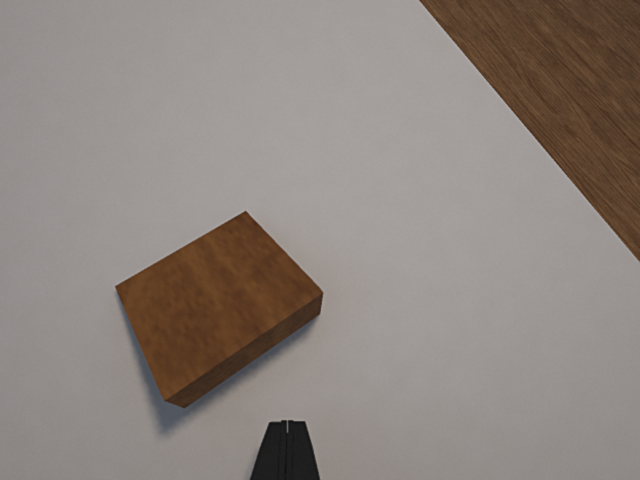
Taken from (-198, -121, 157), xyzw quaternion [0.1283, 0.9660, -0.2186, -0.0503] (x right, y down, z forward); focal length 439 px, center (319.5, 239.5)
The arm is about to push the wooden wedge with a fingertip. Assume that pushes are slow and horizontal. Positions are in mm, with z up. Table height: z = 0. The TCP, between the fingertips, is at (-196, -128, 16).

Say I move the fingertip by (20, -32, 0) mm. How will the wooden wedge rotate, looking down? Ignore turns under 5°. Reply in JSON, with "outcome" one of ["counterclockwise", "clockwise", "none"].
{"outcome": "clockwise"}
